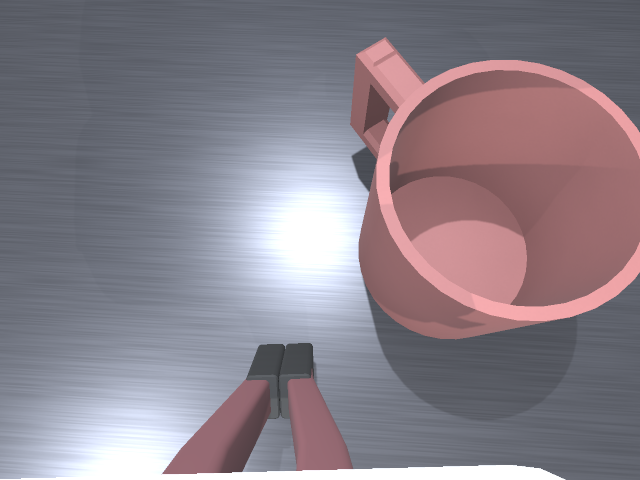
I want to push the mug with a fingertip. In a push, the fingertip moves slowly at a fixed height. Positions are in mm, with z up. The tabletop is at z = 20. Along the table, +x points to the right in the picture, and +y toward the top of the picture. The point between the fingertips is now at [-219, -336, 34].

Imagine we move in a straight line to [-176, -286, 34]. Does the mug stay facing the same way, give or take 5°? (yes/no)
no

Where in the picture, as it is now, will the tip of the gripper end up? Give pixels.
[393, 235]
